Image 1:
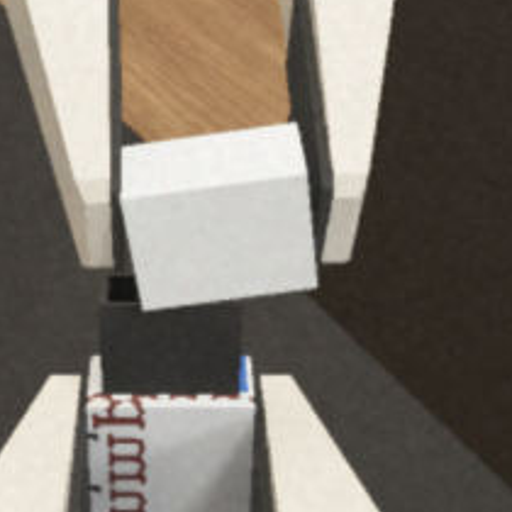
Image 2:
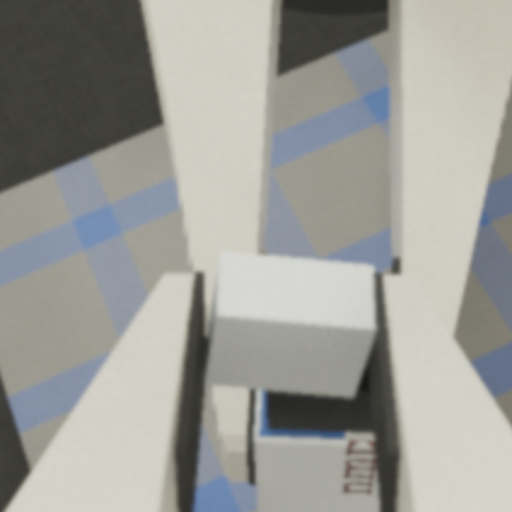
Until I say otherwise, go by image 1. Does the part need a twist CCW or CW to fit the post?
It needs a 2° twist CW.
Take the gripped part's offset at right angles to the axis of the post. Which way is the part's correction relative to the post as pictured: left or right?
Left
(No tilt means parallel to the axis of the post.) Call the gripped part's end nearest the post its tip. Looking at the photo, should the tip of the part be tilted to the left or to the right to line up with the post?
To the left.
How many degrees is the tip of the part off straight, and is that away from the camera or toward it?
7°, away from the camera
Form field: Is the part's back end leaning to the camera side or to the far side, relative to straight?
The back end leans 7° to the camera side.
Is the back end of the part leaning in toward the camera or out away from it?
toward
